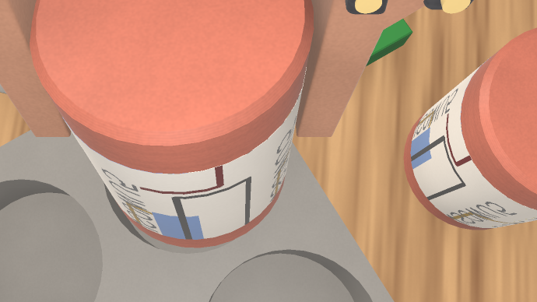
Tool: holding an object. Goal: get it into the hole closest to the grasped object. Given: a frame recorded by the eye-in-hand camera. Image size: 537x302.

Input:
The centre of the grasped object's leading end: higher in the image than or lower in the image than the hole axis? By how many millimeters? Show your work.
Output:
Leading end at (197, 163), hole at (188, 166)
Gap along the axis ≈ 24.9 mm
Pushed straight in, it lands at (201, 176)
Its miss has a component of 10.2 px down in the image
Scale that way ≈ 2.63 px/mm
Offset = 10.2 / 2.63 = 3.9 mm
Answer: Lower, 3.9 mm
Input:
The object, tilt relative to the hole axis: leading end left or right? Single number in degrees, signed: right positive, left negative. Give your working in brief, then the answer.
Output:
Leading end at (197, 163)
50 mm back along its center line: (182, 84)
If it were straight, that would be at (185, 121)
The difference has a component of 3.7 px left
At about 4.1 px/mm, that's 3.7 / 4.1 = 0.9 mm
Its top leans asin(0.9 / 50) = 1° that way, so its leading end points right
Answer: 1
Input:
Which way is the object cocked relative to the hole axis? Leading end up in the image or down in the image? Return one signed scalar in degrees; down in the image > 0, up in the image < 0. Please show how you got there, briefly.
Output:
Leading end at (197, 163)
50 mm back along its center line: (182, 84)
If it were straight, that would be at (185, 121)
The difference has a component of 38.3 px up in the image
At about 3.93 px/mm, that's 38.3 / 3.93 = 9.7 mm
Its top leans asin(9.7 / 50) = 11° that way, so its leading end points down in the image
Answer: 11
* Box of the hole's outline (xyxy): [103, 85, 273, 252]
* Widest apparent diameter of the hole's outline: 171 px
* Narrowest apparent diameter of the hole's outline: 166 px
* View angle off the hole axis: 12°
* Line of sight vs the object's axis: 23°
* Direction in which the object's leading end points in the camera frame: [0.05, 0.40, 0.91]
